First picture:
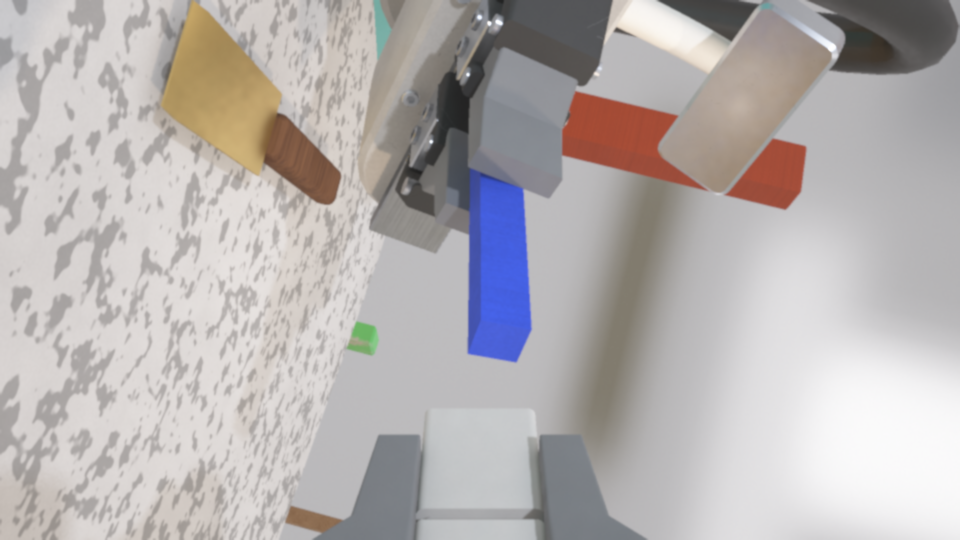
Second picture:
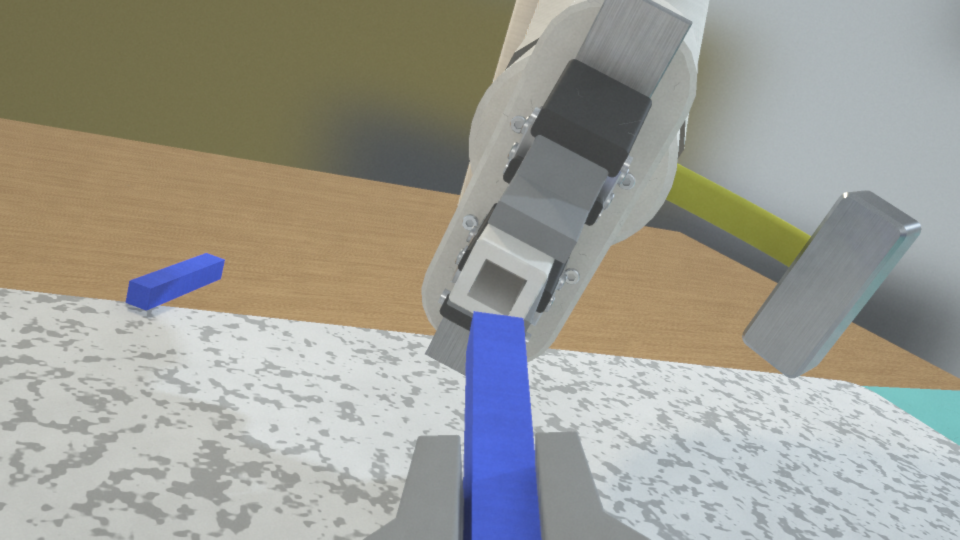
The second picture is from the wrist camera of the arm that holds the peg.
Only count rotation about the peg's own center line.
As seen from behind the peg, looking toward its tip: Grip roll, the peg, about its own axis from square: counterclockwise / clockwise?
Clockwise
